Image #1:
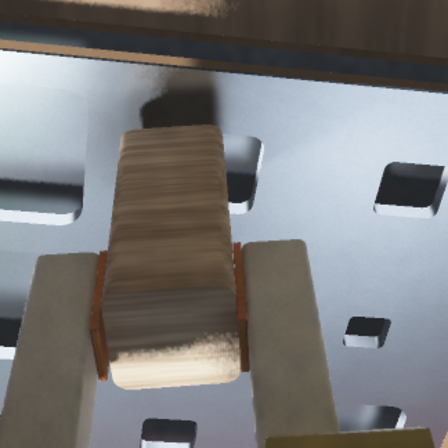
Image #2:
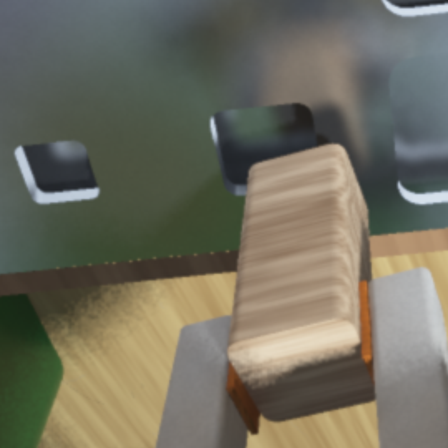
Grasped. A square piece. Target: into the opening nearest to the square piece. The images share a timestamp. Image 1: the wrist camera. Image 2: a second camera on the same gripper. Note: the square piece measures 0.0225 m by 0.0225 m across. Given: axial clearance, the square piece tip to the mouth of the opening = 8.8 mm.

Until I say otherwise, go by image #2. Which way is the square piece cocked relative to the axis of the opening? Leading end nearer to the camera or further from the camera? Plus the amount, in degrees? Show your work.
Leading end at (309, 192)
50 mm back along its center line: (306, 368)
If it were straight, that would be at (304, 358)
The difference has a component of 10.2 px further from the camera
At about 4.09 px/mm, that's 10.2 / 4.09 = 2.5 mm
Its back end leans asin(2.5 / 50) = 3° that way, so its leading end points nearer to the camera
So: nearer, 3°
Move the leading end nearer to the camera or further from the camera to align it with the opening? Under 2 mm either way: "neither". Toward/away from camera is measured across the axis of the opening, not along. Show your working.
Image #2: leading end at (309, 192), opening at (267, 150)
Image #1: leading end at (174, 169), opening at (210, 173)
Let g be the gap along the axis, d the offset away from image #2's camera, and s the offset to the right in image #2
s ≈ 10.3 mm
In image #2 it looks 8.4 mm out along the axis: 0.54 g + 0.84 d - 0.04 s = 8.4
In image #1 it looks -1.2 mm out along the axis: 0.61 g - 0.74 d - 0.28 s = -1.2
Solving: g = 8.7 mm, d = 4.9 mm
So: nearer
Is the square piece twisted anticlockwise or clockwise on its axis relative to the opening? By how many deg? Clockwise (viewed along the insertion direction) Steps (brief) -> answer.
Across its leading end, its midline runs from (262, 204) to (356, 180)
Matched to the opening, that would run from (260, 197) to (358, 187)
So it's rolled about 11° anticlockwise
So: anticlockwise, 11°
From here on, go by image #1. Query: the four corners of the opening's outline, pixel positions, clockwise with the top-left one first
(166, 128), (266, 137), (251, 215), (156, 207)
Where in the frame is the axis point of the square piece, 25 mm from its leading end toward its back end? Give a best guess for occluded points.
(174, 241)
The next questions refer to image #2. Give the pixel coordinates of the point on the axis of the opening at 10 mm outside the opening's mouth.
(264, 174)
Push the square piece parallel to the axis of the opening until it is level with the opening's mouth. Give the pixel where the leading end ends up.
(309, 170)
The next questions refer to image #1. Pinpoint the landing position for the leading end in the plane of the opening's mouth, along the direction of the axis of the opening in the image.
(175, 146)
